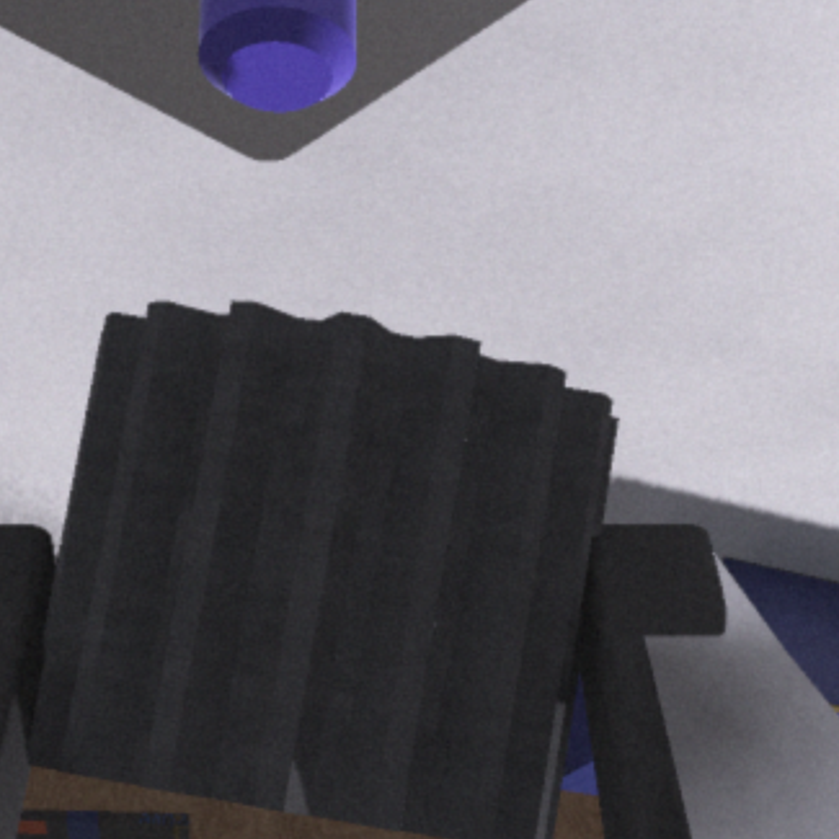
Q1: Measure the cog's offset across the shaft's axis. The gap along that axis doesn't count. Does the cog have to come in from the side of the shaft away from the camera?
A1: Yes

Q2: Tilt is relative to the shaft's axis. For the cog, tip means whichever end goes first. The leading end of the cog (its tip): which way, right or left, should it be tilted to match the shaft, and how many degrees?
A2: Left, 9°

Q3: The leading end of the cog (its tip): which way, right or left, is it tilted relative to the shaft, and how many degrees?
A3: Right, 9°

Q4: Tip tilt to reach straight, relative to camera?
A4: 17° away from the camera.

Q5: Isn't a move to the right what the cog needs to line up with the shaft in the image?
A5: No

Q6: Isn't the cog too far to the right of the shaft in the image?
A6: Yes

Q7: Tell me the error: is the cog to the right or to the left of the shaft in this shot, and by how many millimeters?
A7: To the right, 4.5 millimeters
